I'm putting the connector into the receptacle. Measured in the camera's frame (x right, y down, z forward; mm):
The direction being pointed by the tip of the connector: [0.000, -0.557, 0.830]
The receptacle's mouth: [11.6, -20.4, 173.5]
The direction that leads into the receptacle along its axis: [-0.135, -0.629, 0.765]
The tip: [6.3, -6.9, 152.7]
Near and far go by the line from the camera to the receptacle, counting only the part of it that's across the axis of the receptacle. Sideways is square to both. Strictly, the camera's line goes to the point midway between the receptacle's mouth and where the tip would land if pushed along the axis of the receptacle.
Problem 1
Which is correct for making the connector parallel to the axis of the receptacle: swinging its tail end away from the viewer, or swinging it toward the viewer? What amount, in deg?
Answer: Away, 8 degrees

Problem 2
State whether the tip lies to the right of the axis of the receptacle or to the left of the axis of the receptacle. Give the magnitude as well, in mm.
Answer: Left, 7.4 mm

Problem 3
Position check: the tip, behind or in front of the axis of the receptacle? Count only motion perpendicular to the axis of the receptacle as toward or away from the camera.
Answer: In front

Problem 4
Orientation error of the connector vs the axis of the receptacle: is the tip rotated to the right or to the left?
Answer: Right
